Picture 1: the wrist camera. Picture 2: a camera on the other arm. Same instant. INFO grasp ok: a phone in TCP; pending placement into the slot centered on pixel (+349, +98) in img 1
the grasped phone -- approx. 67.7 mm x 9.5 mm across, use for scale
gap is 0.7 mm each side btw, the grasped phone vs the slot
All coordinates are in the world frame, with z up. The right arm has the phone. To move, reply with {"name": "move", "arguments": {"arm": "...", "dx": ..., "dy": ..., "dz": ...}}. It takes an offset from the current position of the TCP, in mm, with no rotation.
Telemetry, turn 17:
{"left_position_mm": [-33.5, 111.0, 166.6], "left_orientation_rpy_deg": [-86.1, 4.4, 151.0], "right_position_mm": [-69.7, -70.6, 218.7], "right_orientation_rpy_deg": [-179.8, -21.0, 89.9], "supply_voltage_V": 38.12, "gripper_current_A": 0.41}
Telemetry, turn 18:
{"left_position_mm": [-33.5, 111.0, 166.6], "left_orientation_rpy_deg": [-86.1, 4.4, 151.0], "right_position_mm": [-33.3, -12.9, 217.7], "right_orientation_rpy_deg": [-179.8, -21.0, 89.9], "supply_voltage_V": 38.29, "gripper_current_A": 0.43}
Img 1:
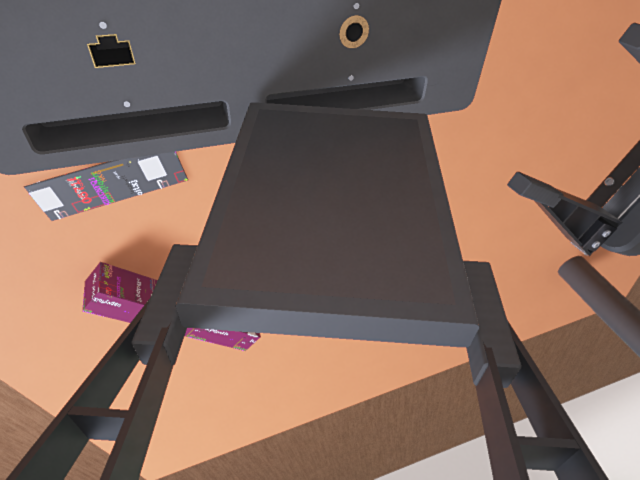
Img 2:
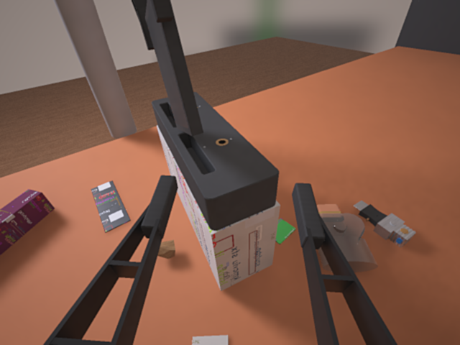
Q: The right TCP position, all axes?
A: [-33.3, -12.9, 217.7]

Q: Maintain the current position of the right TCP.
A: {"name": "move", "arguments": {"arm": "right", "dx": 0.0, "dy": 0.0, "dz": 0.0}}
